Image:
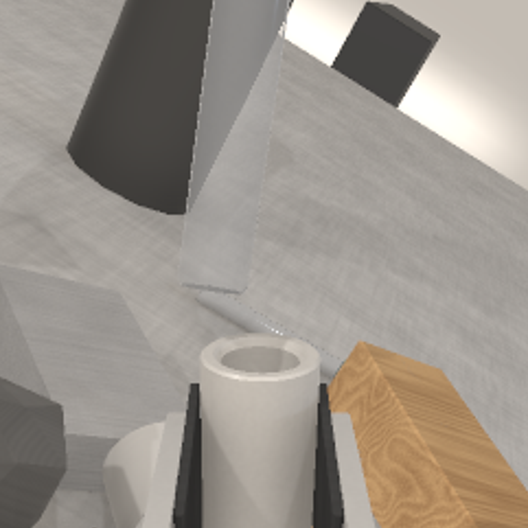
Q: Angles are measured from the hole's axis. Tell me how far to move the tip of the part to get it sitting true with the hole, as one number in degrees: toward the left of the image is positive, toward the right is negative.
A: -7.9°
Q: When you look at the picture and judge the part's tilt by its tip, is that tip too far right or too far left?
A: The tip is too far left.
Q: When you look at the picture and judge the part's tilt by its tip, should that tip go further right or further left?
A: The tip should go further right.
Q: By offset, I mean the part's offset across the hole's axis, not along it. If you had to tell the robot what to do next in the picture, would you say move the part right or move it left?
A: I'd say move it right.
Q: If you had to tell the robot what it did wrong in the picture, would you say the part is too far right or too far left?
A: I'd say it's too far left.
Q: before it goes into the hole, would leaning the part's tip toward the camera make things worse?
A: yes
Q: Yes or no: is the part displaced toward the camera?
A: No
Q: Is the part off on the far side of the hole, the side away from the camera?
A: Yes
